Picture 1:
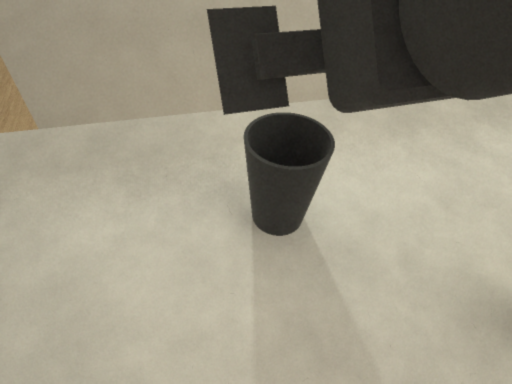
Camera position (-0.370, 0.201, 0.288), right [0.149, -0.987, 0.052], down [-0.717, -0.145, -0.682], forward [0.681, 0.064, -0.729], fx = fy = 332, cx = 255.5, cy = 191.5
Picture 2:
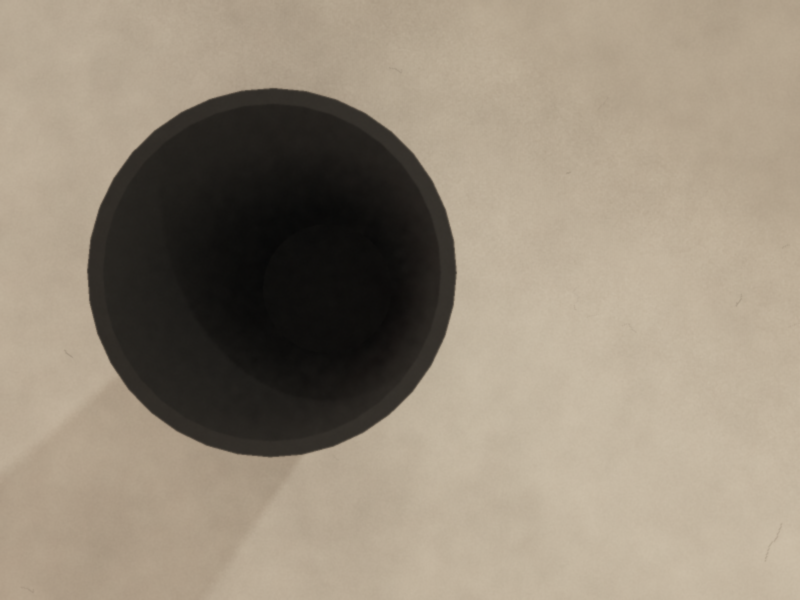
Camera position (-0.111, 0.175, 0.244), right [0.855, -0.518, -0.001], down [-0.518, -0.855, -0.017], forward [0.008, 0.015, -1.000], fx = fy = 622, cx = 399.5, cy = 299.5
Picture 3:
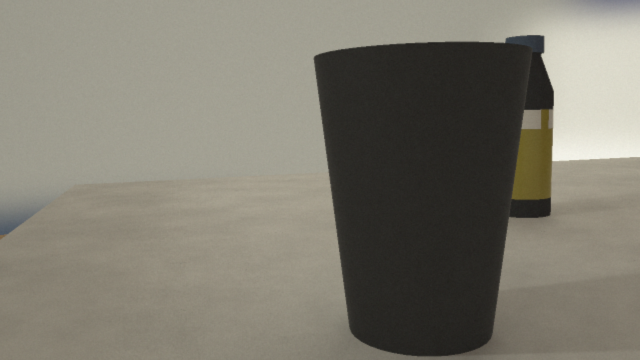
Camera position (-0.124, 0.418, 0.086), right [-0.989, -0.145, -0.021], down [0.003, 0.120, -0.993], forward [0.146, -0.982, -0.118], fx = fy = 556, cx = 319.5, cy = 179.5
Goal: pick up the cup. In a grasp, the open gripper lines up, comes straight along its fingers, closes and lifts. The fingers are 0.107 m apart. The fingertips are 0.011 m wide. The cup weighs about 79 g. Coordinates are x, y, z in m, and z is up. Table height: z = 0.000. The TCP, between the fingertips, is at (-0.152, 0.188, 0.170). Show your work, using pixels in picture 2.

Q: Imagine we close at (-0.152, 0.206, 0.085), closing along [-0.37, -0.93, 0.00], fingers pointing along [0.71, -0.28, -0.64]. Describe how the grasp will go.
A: Open fingertips: (170, 85) and (239, 497)
Their height above the table: 0.085 m
Way in: clear.
The fingers overlap it by 0.028 m from their tips.
They meet a corner or a slope.
That's too steep for friction to hold.
Answer: It slips out as the fingers close.
